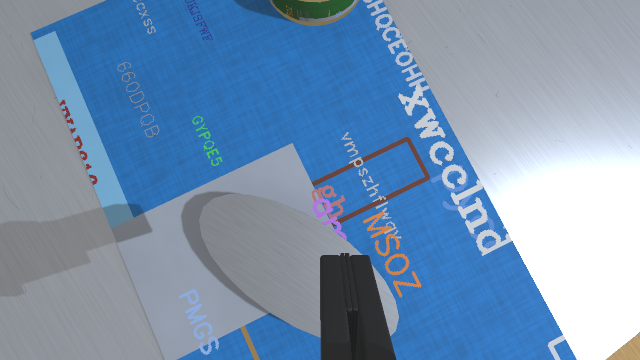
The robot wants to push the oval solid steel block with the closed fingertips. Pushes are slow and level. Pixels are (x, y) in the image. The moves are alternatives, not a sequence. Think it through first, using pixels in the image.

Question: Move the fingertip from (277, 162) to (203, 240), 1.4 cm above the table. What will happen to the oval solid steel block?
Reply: Center of mass: (298, 266)
Looking along the push, its line passes 6.3 cm right of the center of mass.
Pushing on the right turns it counterclockwise.
Answer: It slides, and turns counterclockwise by about 35° (seen from above).

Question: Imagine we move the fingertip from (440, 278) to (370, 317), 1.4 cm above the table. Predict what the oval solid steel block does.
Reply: Center of mass: (298, 266)
Looking along the push, its line passes 5.5 cm left of the center of mass.
Pushing on the left turns it clockwise.
Answer: It slides, and turns clockwise by about 15° (seen from above).

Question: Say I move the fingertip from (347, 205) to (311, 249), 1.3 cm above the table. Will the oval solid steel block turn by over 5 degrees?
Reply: Center of mass: (298, 266)
Looking along the push, its line passes 0.1 cm right of the center of mass.
That leaves almost no lever to turn it.
Answer: No.
